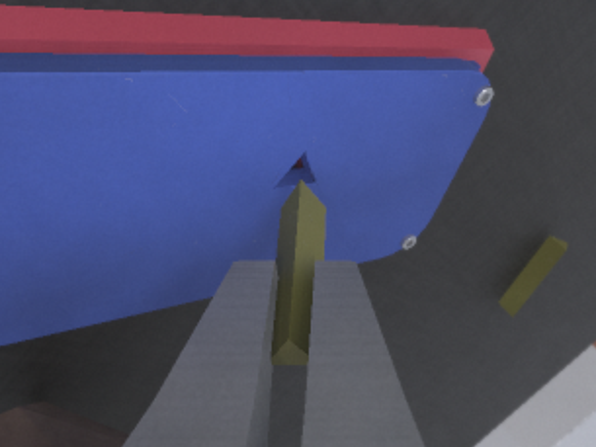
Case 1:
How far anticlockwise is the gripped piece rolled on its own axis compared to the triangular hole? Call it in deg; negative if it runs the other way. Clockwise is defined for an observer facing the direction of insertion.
19

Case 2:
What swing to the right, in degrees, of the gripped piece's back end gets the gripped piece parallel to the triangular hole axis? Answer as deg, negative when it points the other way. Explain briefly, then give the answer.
Tip at (302, 198)
30 mm back along its center line: (293, 330)
If it were straight, that would be at (385, 314)
The difference has a component of 81.8 px to the left
At about 6.05 px/mm, that's 81.8 / 6.05 = 13.5 mm
Its back end leans asin(13.5 / 30) = 27° that way, so its tip points to the right
So: 27

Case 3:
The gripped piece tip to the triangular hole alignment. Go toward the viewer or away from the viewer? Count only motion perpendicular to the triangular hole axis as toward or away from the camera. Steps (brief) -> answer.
Tip at (302, 198), triangular hole at (298, 175)
Gap along the axis ≈ 4.0 mm
Pushed straight in, it lands at (293, 185)
Its miss has a component of 4.9 px away from the viewer
Scale that way ≈ 3.34 px/mm
Offset = 4.9 / 3.34 = 1.5 mm
So: toward

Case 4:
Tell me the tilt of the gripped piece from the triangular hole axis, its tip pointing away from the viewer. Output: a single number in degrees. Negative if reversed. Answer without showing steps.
15

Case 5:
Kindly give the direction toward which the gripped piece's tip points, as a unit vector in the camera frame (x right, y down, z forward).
[0.00, -0.80, 0.60]
